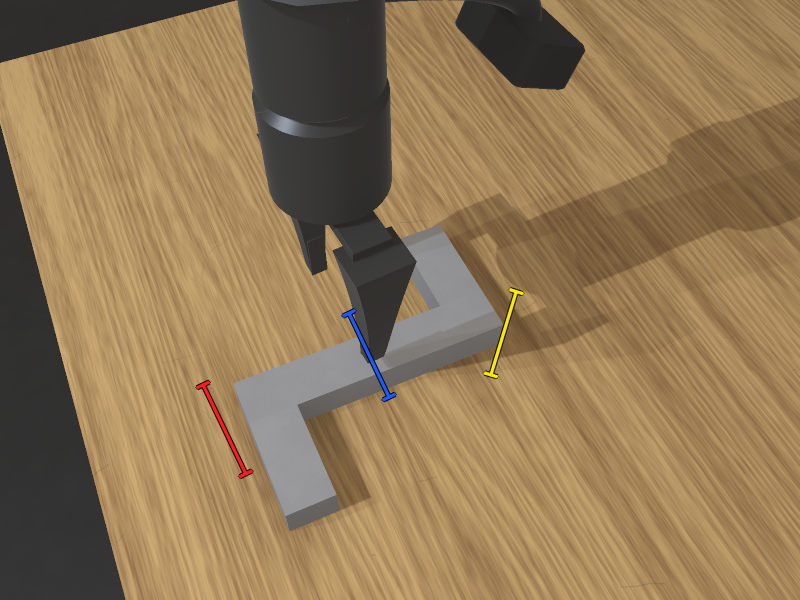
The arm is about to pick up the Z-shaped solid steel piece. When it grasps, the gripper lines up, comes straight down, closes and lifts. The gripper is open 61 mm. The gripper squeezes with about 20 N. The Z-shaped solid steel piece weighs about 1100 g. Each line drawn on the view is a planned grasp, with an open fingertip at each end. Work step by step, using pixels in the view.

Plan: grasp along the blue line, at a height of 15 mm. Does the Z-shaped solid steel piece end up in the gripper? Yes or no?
Open fingertips: [349, 313] and [389, 397]
Way in: clear.
The fingers overlap it by 4 mm from their tips.
Width at the pads: 26 mm
Once gripped, the pads press on it head-on.
Weight: about 1100 g
Center of mass: [372, 362], 1 mm horizontally from the middle of where it's gripped
The pads can hold that.
Answer: Yes
